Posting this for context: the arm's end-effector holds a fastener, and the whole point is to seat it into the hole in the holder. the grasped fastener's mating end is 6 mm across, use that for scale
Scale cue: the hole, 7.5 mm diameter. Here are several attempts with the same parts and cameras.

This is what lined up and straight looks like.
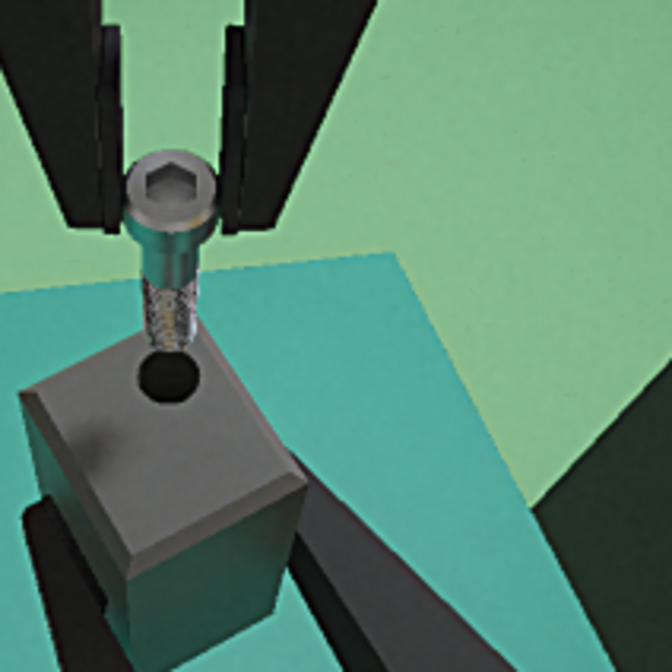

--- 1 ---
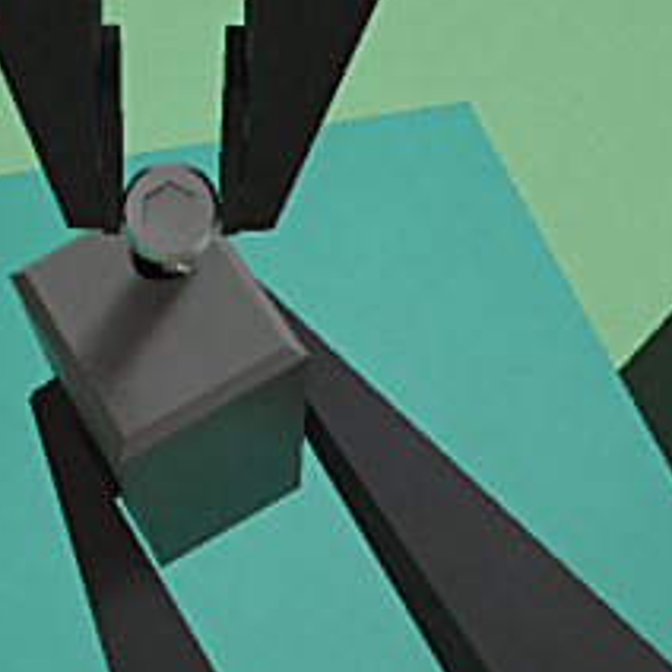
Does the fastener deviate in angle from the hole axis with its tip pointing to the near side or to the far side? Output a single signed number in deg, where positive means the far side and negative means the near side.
+19
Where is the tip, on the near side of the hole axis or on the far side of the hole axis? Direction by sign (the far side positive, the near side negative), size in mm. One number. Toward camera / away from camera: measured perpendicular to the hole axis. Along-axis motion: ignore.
-0.7
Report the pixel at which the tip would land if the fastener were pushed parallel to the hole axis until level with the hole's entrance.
(181, 253)

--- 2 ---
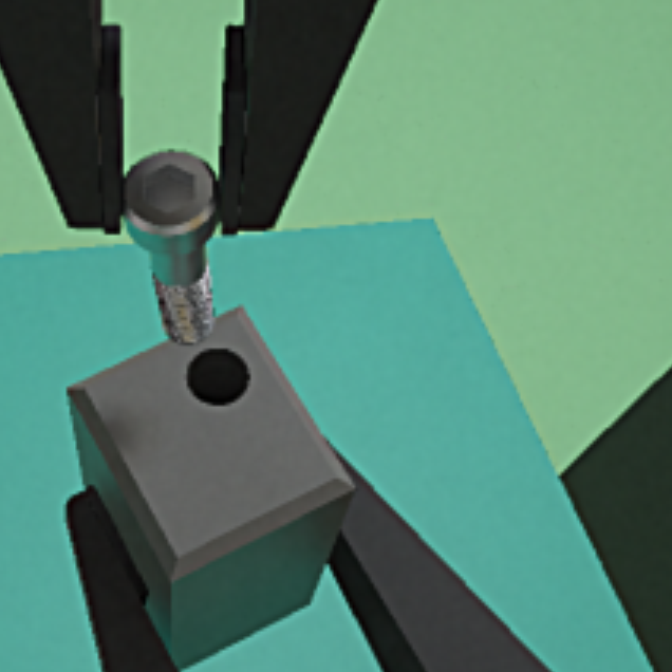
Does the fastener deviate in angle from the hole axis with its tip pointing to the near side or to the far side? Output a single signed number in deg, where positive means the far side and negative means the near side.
0
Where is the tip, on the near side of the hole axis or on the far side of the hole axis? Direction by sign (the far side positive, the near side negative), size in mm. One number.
+1.3
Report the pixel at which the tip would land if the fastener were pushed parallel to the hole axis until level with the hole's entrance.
(186, 365)

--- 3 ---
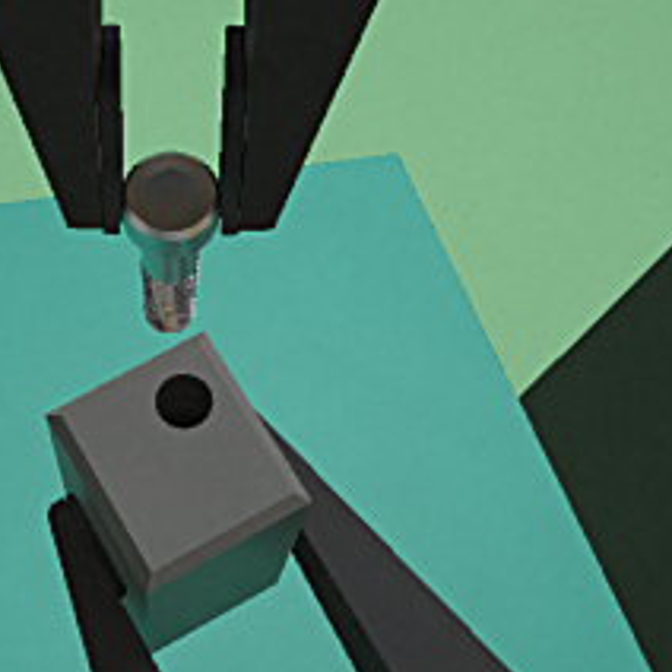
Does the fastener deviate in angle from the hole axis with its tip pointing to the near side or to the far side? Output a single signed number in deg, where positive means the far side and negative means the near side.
0
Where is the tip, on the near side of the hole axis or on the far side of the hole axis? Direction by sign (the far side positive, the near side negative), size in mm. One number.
+2.1
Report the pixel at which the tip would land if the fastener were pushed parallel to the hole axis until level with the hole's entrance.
(168, 385)

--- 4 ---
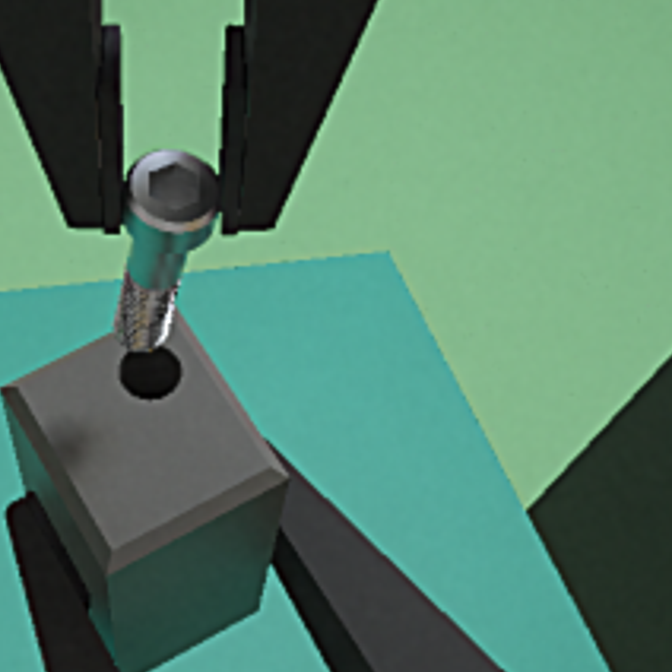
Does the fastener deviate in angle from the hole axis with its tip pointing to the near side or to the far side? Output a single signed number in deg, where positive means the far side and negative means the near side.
0
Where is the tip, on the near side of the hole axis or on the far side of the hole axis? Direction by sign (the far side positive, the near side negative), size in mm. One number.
-0.5
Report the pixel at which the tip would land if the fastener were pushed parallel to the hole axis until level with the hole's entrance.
(140, 375)

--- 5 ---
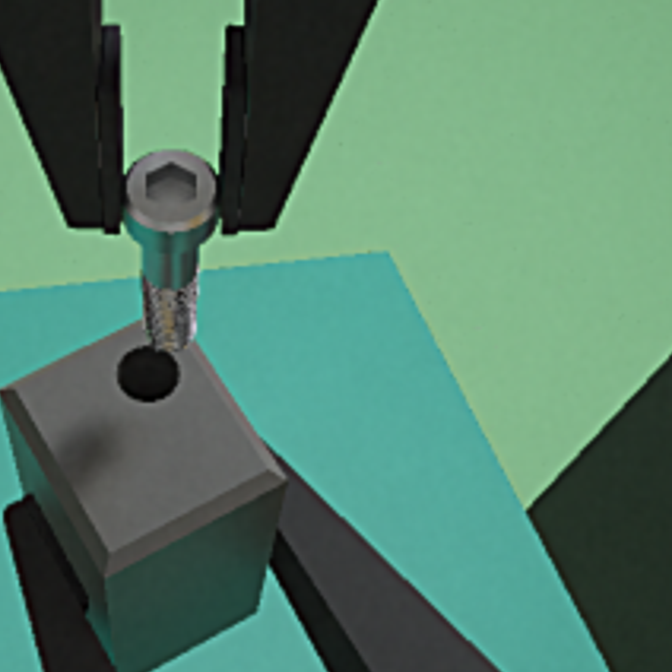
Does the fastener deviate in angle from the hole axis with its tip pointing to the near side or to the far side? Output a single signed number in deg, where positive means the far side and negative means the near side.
0
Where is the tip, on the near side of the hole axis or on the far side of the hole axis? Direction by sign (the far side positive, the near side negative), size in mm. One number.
-0.1
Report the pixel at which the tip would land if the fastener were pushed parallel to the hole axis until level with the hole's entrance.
(168, 374)
